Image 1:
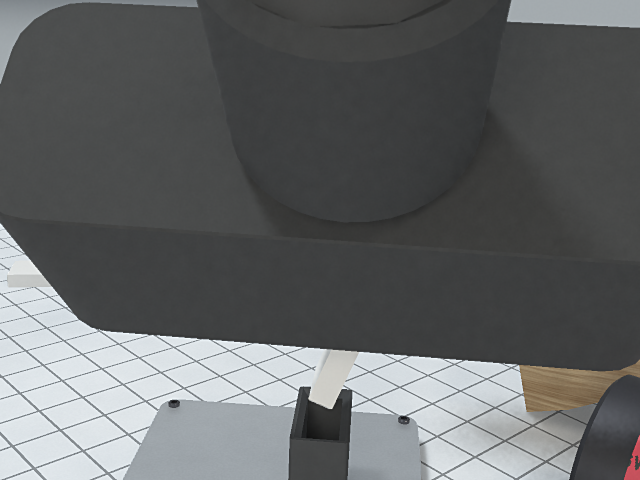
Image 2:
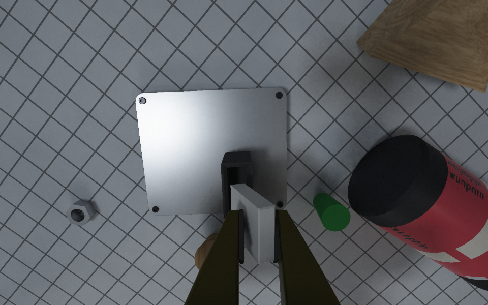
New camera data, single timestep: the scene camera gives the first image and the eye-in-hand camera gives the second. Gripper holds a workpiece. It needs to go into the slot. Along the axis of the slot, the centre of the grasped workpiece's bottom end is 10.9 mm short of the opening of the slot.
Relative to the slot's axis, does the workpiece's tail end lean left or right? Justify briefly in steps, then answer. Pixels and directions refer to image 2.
Tip at [237, 205]
30 mm back along its center line: [260, 228]
If it were straight, that would be at [236, 234]
The difference has a component of 24.1 px right
At about 2.31 px/mm, that's 24.1 / 2.31 = 10.4 mm
Its tail end leans asin(10.4 / 30) = 20° that way, so its tip points left
Final answer: right
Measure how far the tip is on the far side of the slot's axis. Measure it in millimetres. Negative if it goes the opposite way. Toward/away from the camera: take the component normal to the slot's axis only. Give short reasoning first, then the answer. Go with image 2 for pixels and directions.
Image 2: tip at [237, 205], slot at [237, 191]
Image 1: tip at [323, 388], slot at [322, 412]
Let g be the gap along the axis, d the offset away from image 2's camera, and s the offset to the right in image 2
s ≈ 0.2 mm
In image 2 it looks 7.7 mm out along the axis: 0.35 g + 0.94 d = 7.7
In image 1 it looks 7.6 mm out along the axis: 0.87 g - 0.48 d - 0.06 s = 7.6
Solving: g = 11.0 mm, d = 4.1 mm
Final answer: 4.1
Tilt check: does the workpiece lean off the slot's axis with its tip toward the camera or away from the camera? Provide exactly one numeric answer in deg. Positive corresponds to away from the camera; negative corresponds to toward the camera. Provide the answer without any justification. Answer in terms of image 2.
4
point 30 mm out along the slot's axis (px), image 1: [326, 327]
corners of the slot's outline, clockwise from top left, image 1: [308, 391], [342, 393], [338, 437], [300, 434]
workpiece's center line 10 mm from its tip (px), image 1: [335, 361]
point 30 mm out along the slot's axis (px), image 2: [236, 214]
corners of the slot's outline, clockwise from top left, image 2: [226, 168], [246, 167], [248, 213], [228, 213]
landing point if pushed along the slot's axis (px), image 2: [237, 197]
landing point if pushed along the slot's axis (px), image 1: [321, 419]
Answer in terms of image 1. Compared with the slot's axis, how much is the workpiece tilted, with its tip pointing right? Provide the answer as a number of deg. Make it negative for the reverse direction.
-21
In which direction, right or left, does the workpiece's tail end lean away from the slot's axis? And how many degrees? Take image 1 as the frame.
right, 21 degrees
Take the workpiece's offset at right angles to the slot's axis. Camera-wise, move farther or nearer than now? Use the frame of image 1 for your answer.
Farther
